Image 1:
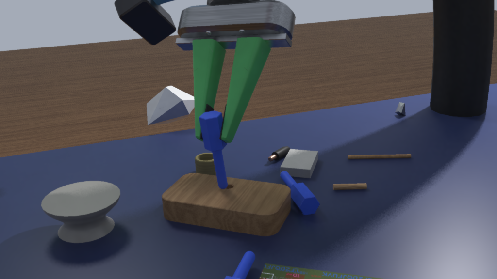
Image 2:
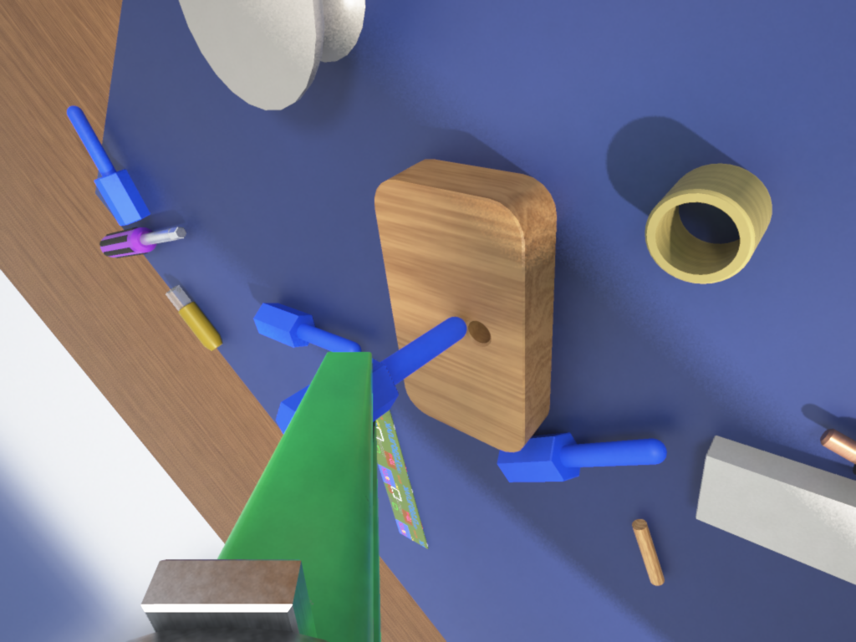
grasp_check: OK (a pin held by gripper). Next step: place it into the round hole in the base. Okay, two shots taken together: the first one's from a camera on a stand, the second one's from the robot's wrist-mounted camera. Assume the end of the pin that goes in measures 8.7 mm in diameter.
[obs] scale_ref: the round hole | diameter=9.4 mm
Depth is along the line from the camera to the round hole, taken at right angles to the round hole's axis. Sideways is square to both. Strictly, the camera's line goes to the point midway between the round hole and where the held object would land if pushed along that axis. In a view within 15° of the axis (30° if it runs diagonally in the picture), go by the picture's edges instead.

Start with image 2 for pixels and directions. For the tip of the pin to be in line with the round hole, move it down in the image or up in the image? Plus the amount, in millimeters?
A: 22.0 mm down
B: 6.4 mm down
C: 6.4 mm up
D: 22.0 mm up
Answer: B
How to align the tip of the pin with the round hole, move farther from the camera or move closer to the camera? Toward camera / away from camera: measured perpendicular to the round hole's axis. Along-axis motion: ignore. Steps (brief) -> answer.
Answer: Image 2: leading end at (462, 323), round hole at (477, 333)
Image 1: leading end at (223, 188), round hole at (228, 186)
Let g be the gap along the axis, d the offset away from image 2's camera, and s the offset downward in image 2
s ≈ -6.4 mm
In image 2 it looks 1.6 mm out along the axis: 0.76 g + 0.65 d + 0.01 s = 1.6
In image 1 it looks -2.0 mm out along the axis: 0.9 g - 0.39 d + 0.21 s = -2.0
Solving: g = 0.3 mm, d = 2.3 mm
Final answer: Closer
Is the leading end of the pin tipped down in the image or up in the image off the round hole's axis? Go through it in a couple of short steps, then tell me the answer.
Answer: Leading end at (462, 323)
30 mm back along its center line: (404, 362)
If it were straight, that would be at (410, 371)
The difference has a component of 10.4 px up in the image
At about 3.07 px/mm, that's 10.4 / 3.07 = 3.4 mm
Its back end leans asin(3.4 / 30) = 7° that way, so its leading end points down in the image
Final answer: Down
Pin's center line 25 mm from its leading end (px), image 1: (219, 164)
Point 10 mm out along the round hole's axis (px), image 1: (227, 176)
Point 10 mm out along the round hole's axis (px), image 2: (461, 348)
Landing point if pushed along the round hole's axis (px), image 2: (462, 323)
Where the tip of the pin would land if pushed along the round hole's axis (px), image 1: (223, 188)
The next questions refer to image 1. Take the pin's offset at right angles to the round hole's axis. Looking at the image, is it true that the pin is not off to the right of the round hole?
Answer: Yes
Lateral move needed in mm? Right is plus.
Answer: 4.5 mm
